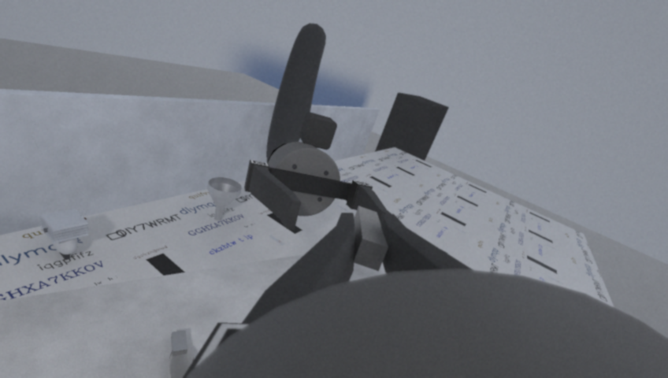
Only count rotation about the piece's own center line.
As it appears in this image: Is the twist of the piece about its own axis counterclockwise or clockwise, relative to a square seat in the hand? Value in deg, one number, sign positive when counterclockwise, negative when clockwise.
-18
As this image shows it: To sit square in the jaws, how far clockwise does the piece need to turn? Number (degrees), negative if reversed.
-18
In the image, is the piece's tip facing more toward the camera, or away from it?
away
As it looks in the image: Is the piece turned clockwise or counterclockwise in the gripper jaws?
clockwise
